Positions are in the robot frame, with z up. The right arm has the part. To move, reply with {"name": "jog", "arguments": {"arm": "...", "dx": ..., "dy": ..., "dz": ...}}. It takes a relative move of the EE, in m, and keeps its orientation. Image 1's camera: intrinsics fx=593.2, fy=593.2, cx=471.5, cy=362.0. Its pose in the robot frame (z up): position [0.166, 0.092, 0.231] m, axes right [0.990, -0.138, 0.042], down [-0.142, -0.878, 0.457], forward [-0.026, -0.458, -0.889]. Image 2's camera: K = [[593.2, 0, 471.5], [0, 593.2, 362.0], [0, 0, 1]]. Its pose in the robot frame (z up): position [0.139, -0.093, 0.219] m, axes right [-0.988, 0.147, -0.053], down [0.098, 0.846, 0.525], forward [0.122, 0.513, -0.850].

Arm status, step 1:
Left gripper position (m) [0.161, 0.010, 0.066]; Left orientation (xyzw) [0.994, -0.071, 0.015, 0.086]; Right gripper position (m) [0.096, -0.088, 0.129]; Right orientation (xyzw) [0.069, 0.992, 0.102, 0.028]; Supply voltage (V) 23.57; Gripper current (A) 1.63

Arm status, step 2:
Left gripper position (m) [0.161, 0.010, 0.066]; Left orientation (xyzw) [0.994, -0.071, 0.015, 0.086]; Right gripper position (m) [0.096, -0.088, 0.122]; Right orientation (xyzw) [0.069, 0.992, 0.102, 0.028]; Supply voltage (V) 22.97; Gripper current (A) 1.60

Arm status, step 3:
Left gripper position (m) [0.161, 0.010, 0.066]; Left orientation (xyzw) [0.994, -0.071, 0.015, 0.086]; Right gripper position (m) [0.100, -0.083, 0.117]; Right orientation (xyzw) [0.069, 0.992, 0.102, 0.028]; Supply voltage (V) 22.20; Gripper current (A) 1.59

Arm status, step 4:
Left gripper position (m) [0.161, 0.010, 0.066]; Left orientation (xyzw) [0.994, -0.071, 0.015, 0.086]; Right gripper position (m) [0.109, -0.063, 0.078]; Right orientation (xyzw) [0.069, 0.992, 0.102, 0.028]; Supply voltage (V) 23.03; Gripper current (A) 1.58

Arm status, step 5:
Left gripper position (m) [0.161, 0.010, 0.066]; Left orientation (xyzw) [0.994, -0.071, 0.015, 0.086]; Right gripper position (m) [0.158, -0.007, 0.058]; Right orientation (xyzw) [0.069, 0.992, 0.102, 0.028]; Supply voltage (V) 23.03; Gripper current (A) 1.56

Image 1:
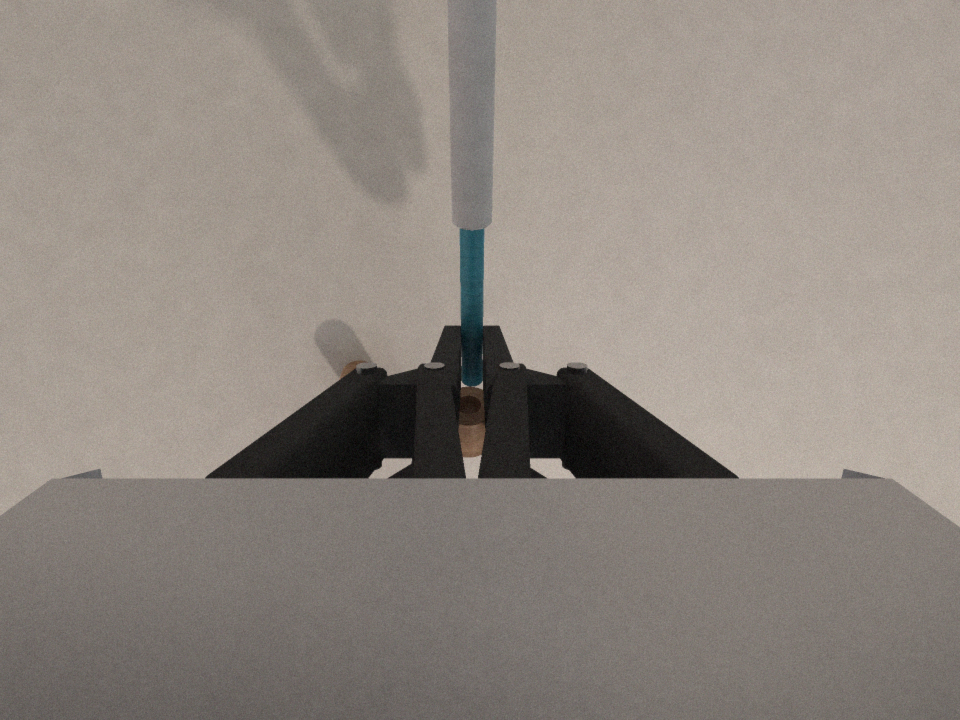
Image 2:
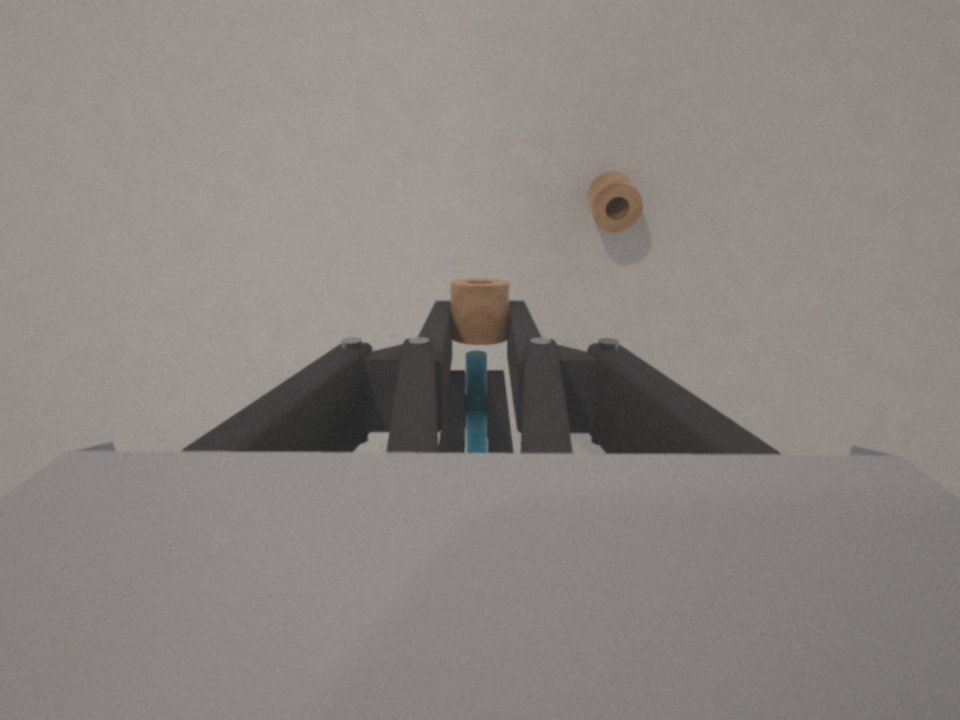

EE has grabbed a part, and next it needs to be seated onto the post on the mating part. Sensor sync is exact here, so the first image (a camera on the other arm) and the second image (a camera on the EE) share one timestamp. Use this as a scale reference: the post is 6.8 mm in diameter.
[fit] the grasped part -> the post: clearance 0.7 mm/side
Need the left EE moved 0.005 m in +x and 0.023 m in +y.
{"name": "jog", "arguments": {"arm": "left", "dx": 0.005, "dy": 0.023, "dz": 0.000}}
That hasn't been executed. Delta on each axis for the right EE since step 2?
[0.062, 0.081, -0.064]
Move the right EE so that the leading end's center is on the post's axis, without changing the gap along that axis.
{"name": "jog", "arguments": {"arm": "right", "dx": 0.001, "dy": 0.001, "dz": -0.004}}
